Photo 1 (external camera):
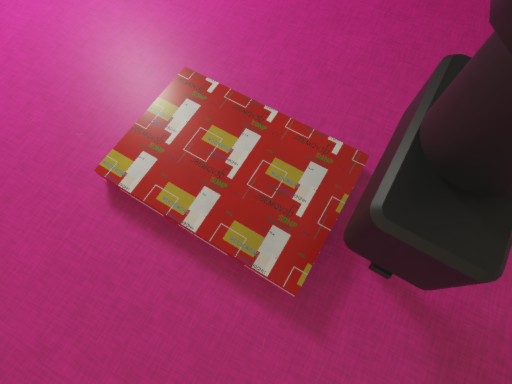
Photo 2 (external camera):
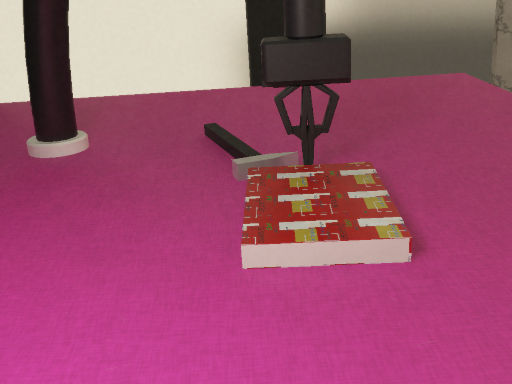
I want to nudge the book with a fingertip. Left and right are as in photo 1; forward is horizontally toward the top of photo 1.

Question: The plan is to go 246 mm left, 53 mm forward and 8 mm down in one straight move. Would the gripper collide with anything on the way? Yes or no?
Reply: Yes
